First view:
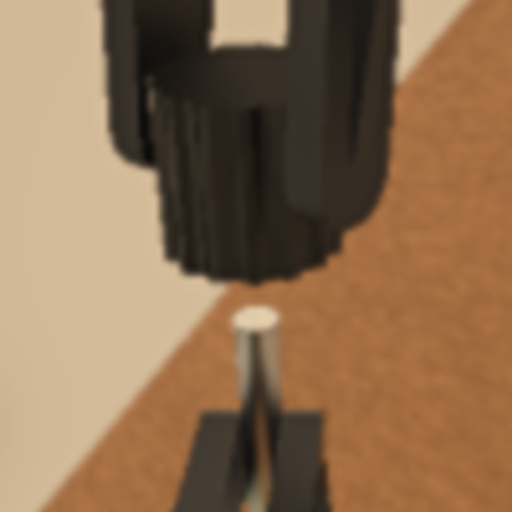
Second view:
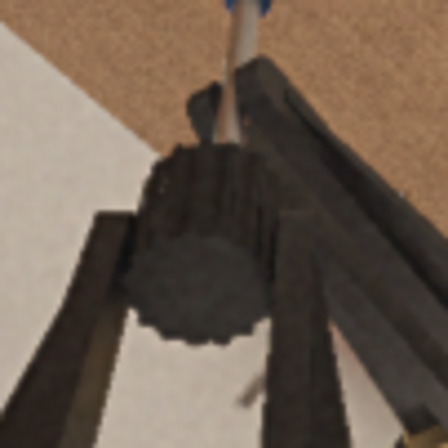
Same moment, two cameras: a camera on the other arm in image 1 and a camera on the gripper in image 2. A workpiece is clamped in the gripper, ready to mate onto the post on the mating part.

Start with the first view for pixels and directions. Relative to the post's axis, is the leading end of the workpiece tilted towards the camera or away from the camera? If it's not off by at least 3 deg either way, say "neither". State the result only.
neither
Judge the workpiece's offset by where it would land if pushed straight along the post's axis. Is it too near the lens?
No
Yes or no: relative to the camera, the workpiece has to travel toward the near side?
Yes
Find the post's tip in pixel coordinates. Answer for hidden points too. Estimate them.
x=256, y=318
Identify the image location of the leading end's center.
x=254, y=242
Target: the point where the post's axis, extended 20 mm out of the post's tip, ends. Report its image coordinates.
x=246, y=161
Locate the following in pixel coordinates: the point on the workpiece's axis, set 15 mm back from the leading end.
x=247, y=120
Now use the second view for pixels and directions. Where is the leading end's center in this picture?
x=213, y=195
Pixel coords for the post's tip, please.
x=225, y=166
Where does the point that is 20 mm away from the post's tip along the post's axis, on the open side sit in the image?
x=214, y=254
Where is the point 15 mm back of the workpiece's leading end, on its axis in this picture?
x=203, y=264
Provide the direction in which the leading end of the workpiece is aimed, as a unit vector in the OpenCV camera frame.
[-0.01, -0.54, 0.84]
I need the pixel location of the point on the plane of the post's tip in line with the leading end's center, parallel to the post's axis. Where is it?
x=218, y=158
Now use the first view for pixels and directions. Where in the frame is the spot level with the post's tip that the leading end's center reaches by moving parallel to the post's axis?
x=258, y=309
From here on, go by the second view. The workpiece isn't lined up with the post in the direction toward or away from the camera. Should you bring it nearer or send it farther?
Farther
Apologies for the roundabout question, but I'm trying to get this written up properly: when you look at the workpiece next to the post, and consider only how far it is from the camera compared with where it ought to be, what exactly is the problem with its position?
It's too close to the camera
